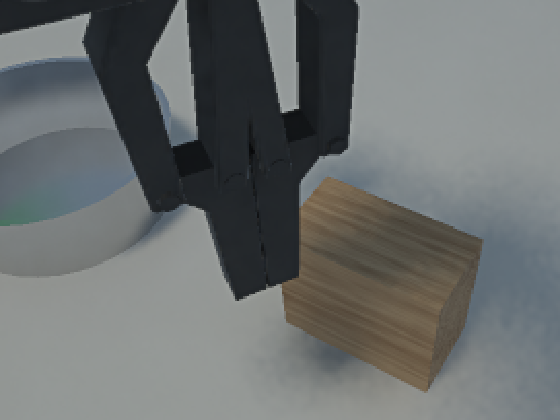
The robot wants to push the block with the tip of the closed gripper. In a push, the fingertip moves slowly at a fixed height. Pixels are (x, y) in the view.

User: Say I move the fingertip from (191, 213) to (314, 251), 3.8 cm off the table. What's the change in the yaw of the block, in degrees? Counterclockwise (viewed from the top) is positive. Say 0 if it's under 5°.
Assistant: 0

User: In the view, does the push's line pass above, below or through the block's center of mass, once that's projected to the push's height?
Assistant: Through it

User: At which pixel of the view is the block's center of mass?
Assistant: (376, 284)
